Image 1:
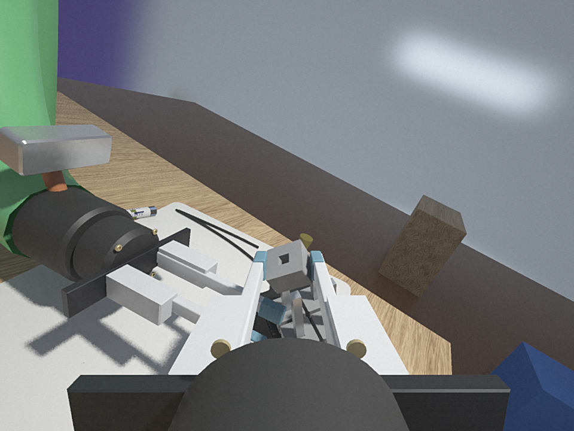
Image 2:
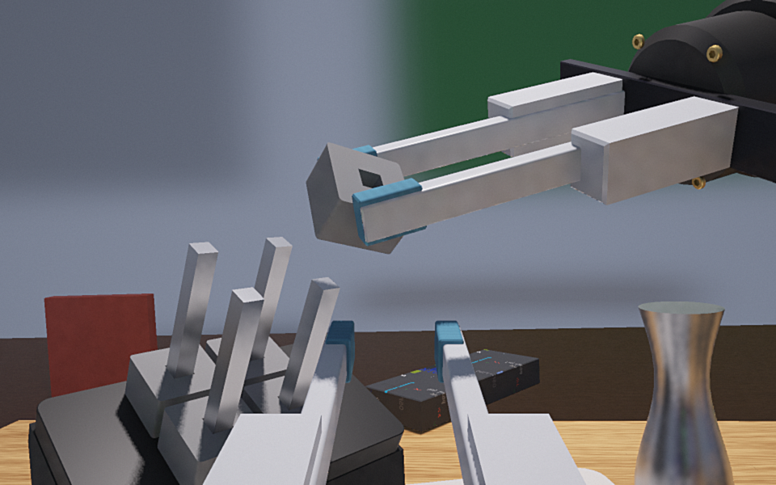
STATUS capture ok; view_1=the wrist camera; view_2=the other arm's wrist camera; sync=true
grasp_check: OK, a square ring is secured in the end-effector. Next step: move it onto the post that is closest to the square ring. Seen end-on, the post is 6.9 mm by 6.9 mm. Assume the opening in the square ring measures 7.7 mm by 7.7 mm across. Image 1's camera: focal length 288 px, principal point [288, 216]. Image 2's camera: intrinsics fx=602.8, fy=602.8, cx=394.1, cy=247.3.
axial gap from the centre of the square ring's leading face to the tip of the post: 24.1 mm
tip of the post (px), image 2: [325, 283]
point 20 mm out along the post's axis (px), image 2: [341, 229]
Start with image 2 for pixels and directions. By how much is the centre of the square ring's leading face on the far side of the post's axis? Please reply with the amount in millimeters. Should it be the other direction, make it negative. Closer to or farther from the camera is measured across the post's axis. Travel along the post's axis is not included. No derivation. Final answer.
0.8
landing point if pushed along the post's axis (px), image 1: [295, 296]
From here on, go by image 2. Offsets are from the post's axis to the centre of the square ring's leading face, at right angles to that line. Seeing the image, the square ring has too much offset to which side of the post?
The right
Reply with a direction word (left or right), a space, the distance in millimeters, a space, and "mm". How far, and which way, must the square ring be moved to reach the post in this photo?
left 0.7 mm
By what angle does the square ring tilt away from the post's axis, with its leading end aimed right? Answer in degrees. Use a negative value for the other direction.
-13
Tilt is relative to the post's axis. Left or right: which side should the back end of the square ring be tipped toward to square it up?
Left
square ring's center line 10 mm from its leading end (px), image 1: [287, 264]
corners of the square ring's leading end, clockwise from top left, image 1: [276, 263], [309, 253], [312, 284], [276, 294]
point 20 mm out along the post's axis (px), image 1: [293, 276]
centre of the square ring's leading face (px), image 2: [347, 217]
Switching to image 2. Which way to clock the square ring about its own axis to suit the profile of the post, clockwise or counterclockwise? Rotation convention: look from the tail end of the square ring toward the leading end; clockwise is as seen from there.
counterclockwise
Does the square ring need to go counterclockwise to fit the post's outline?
Yes
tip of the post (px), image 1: [295, 295]
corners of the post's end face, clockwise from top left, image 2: [311, 279], [328, 277], [340, 287], [323, 290]
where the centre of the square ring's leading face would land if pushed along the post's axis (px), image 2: [328, 283]
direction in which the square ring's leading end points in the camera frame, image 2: [-0.48, 0.65, 0.58]
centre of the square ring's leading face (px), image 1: [293, 273]
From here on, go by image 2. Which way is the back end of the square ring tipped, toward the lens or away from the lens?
Toward the lens
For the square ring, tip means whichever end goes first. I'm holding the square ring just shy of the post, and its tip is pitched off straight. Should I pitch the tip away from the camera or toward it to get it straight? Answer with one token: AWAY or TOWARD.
TOWARD
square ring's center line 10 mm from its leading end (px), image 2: [362, 195]
